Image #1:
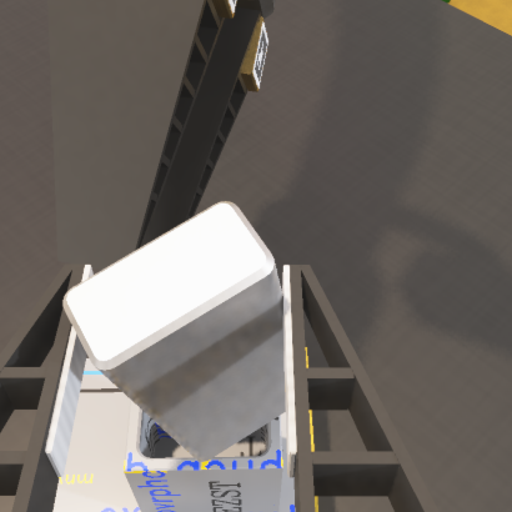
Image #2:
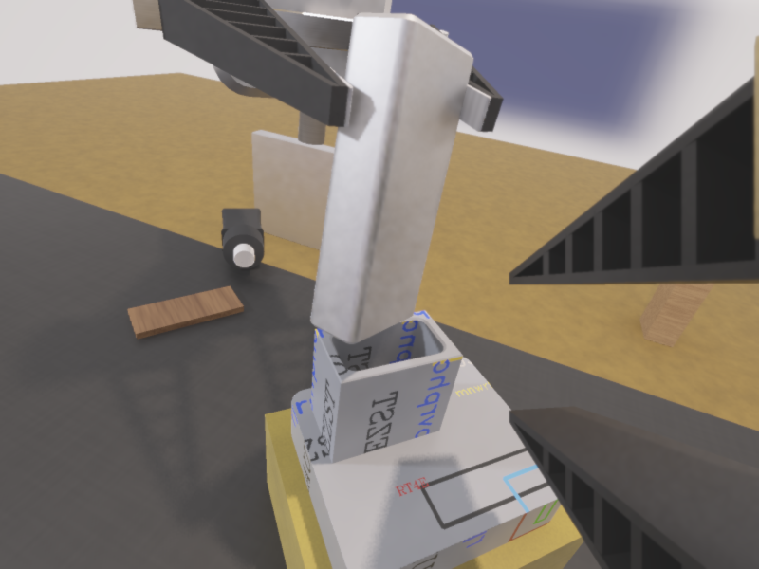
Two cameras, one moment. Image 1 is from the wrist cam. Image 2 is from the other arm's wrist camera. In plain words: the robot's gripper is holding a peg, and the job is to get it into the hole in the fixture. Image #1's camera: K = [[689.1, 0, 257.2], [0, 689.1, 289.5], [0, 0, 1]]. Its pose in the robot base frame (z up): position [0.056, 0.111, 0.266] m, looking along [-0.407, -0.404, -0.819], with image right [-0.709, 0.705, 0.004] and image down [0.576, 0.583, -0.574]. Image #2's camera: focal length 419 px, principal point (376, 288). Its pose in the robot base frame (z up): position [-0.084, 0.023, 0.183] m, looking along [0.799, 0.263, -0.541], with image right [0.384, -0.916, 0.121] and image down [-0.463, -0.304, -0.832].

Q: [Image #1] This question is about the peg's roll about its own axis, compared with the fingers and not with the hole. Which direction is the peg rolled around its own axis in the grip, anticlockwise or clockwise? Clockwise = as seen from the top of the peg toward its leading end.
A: anticlockwise
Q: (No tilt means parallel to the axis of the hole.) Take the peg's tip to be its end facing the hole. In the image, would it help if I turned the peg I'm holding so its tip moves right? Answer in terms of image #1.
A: No
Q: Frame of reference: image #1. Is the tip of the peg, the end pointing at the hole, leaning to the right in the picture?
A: Yes
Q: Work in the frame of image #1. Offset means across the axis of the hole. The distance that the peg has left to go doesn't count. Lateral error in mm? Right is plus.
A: 9 mm
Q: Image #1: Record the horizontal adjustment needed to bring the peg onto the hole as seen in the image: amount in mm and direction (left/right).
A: 9 mm left
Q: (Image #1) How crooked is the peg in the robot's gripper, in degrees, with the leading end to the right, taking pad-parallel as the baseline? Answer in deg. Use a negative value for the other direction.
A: 8
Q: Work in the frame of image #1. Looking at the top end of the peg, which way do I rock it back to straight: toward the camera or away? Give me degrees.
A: Away from the camera, 9°
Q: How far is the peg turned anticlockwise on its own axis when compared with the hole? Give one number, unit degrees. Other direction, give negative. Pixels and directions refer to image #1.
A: 29
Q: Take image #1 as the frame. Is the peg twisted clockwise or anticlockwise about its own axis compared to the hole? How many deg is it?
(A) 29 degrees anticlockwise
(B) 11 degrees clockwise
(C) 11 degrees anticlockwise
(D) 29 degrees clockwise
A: A
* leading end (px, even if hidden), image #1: (240, 404)
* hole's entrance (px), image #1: (204, 424)
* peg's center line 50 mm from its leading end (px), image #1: (196, 331)
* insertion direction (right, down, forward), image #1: [0.00, 0.57, 0.82]
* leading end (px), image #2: (364, 320)
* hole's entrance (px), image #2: (388, 341)
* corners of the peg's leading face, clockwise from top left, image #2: (311, 324), (375, 300), (411, 316), (351, 345)
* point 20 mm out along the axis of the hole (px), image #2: (398, 287)
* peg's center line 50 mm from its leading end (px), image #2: (399, 137)
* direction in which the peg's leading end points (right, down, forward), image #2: [-0.18, 0.92, 0.35]
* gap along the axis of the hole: 10 mm
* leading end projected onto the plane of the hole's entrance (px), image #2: (360, 347)
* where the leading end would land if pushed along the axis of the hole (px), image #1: (240, 422)
